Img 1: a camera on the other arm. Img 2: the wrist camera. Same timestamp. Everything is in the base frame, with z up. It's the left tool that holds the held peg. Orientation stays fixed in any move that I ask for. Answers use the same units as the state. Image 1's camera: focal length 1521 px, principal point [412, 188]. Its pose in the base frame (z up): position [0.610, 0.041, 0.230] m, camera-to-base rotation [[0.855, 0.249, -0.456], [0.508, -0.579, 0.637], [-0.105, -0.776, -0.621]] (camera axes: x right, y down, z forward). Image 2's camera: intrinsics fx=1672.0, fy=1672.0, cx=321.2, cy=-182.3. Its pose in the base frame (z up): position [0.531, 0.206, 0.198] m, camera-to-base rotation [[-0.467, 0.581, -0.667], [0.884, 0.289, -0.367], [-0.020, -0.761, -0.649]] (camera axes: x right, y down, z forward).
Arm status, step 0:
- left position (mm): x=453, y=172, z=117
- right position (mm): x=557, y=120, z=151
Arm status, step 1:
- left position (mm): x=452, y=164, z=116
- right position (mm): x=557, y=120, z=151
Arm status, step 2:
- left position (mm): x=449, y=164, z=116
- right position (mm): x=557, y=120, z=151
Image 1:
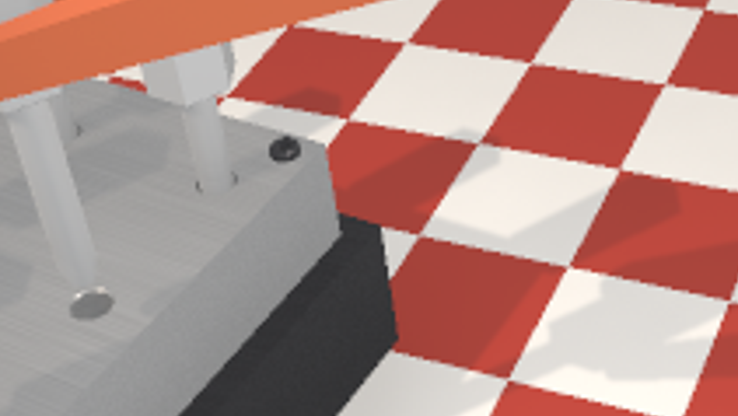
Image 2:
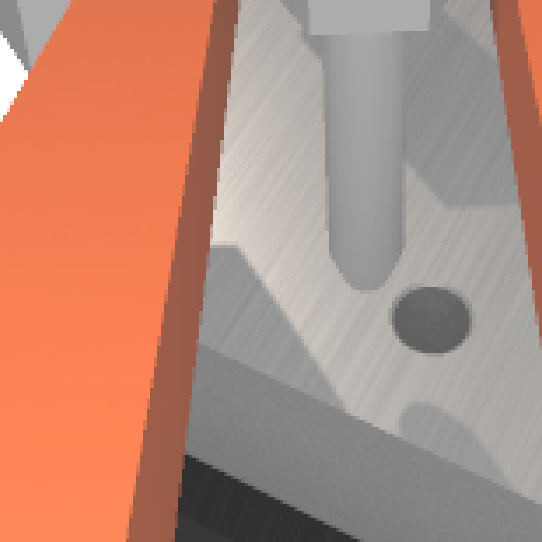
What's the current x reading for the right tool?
557 mm

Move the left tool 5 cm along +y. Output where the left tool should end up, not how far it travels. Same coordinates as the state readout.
x=449, y=214, z=116

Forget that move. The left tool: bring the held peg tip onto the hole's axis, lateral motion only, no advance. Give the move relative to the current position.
x=-5, y=4, z=0
